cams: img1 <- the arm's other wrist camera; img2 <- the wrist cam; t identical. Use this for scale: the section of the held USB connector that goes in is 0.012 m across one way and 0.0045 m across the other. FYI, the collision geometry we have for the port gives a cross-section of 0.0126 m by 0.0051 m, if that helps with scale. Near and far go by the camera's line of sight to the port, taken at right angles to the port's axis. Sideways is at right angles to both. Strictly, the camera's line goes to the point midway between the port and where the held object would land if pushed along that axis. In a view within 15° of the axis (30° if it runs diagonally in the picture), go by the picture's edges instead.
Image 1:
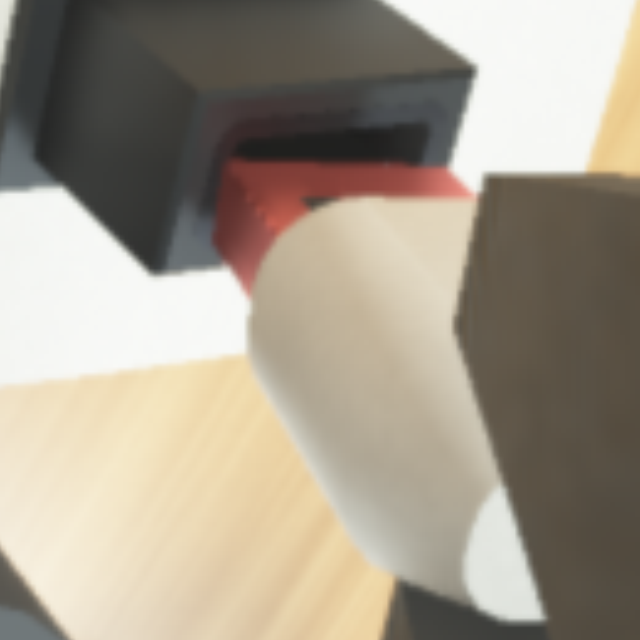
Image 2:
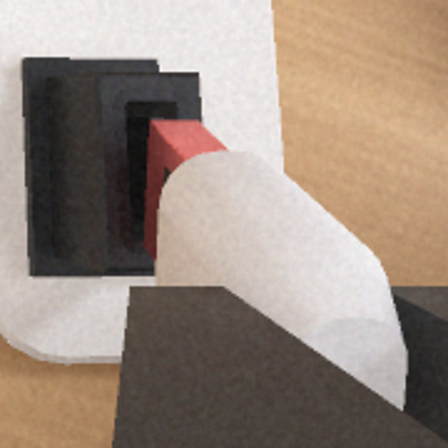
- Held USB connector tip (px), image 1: [332, 205]
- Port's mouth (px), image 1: [325, 174]
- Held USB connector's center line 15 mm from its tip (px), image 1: [433, 331]
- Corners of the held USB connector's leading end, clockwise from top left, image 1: [223, 158], [452, 165], [436, 249], [209, 244]
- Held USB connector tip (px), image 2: [170, 183]
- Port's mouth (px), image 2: [154, 170]
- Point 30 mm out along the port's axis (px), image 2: [355, 187]
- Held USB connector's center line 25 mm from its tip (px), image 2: [290, 325]
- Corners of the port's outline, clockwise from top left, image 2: [124, 100], [176, 100], [185, 241], [131, 242]
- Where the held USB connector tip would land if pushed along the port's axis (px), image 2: [159, 182]
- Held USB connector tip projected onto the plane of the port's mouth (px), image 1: [306, 183]
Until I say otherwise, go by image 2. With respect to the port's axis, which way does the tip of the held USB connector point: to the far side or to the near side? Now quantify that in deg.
Far side, 6°
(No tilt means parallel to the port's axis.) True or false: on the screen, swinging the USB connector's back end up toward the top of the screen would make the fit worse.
False
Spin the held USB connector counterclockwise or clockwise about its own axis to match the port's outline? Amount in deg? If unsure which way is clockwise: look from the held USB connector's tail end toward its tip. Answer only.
Clockwise, 1°
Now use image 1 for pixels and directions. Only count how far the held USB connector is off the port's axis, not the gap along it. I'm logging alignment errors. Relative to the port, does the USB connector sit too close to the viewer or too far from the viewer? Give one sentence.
It sits too close to the viewer.
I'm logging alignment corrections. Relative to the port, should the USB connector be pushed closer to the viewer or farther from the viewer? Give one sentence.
It should be pushed farther from the viewer.
